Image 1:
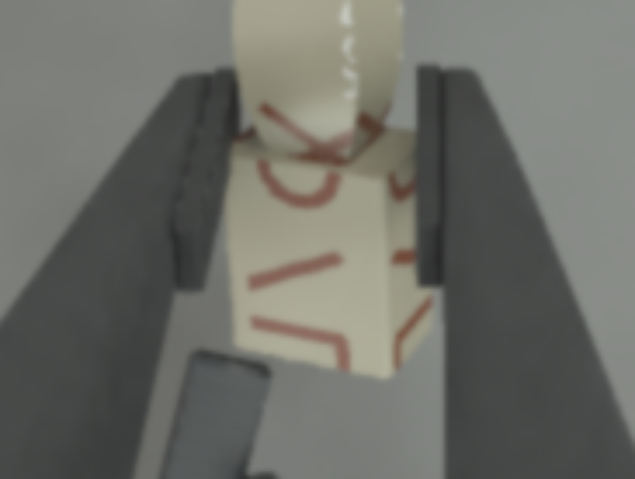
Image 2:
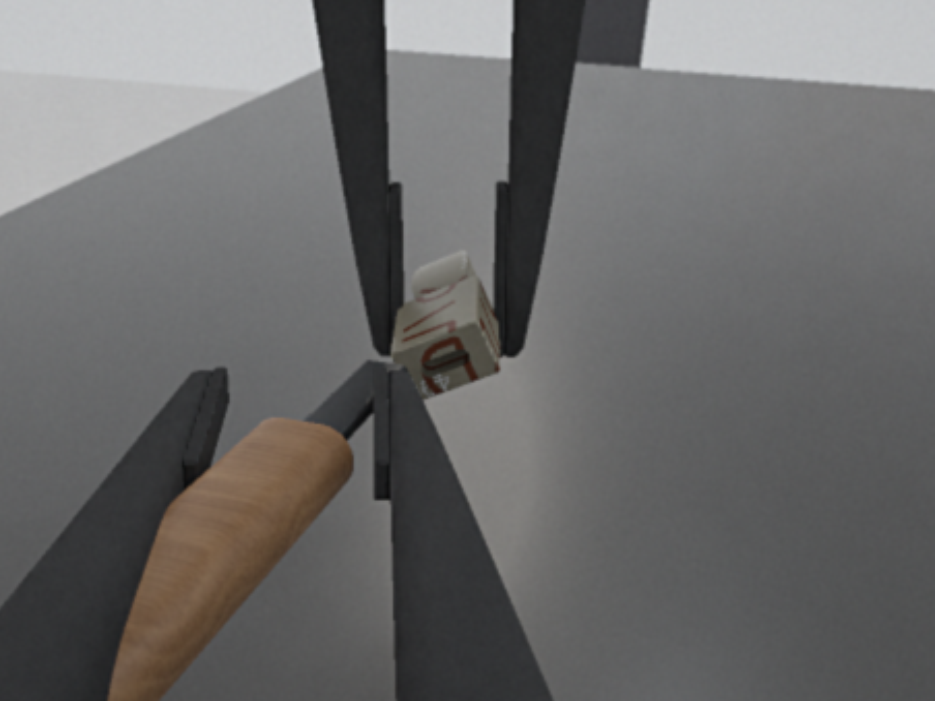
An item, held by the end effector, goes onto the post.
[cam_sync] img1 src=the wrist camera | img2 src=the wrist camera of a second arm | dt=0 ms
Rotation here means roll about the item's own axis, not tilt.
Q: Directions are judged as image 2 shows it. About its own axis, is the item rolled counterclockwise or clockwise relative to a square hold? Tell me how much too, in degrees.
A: 23° counterclockwise
